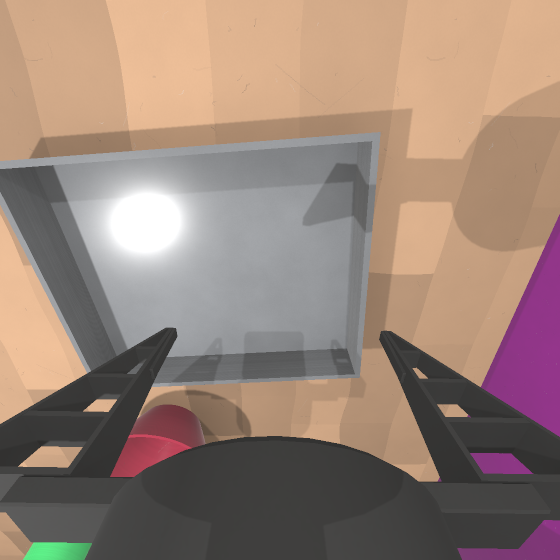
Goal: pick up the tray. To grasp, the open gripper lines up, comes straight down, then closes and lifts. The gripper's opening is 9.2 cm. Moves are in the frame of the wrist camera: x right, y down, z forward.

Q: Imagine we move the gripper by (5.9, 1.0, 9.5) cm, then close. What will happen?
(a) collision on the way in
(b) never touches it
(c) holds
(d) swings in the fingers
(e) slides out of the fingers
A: c

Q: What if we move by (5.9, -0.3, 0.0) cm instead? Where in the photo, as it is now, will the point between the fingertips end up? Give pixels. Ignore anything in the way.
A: (408, 327)

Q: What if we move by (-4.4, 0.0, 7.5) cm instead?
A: (218, 313)

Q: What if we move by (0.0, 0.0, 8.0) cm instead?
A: (279, 312)

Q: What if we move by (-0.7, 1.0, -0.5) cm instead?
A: (262, 359)
